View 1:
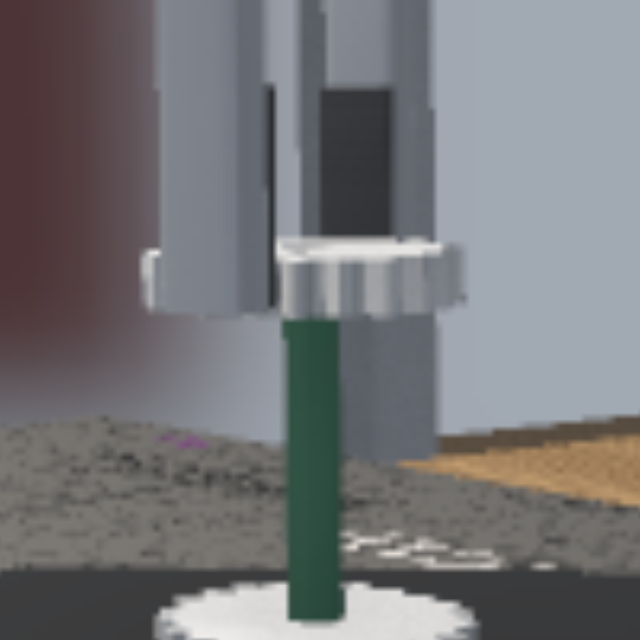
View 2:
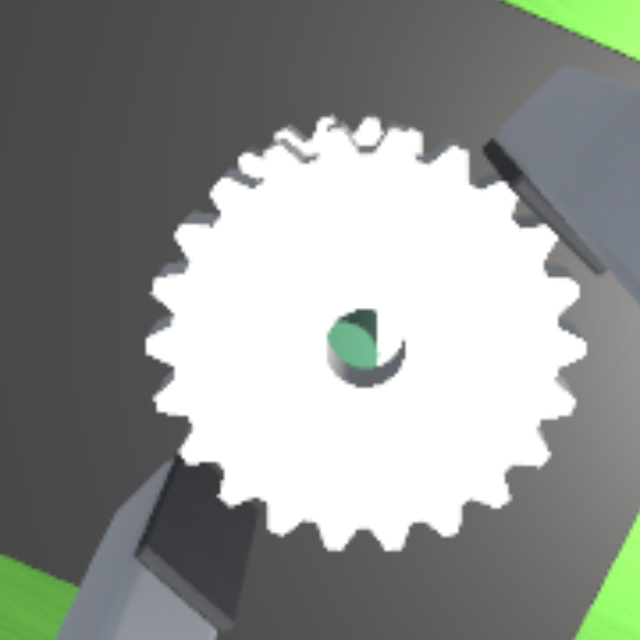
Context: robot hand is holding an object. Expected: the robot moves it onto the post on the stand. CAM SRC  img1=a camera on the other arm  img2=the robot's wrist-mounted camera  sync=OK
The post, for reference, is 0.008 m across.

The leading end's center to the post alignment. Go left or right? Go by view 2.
left

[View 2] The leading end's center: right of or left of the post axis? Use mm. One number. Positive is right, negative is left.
2.6

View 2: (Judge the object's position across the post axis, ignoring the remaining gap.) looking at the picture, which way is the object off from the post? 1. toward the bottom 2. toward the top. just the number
2

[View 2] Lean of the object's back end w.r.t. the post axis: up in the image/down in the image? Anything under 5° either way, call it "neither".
neither

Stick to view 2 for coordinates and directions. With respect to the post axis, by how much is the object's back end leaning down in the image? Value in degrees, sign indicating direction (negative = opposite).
0
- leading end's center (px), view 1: (303,302)
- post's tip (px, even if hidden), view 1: (311,311)
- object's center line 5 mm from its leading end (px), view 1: (302,266)
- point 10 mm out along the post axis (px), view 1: (310,240)
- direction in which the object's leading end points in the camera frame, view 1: [0.02, 1.00, 0.01]
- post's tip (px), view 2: (340,357)
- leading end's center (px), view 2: (365,330)
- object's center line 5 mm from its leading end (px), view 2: (365,342)
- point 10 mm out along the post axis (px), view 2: (338,383)
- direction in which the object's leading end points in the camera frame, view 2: [0.02, -0.14, 0.99]
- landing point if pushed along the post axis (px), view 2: (365,327)
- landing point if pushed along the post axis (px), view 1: (303,314)

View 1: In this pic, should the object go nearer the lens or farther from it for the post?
Farther

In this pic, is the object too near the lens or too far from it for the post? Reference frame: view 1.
Too near

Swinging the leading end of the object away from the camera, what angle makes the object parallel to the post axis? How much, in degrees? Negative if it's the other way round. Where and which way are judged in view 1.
0
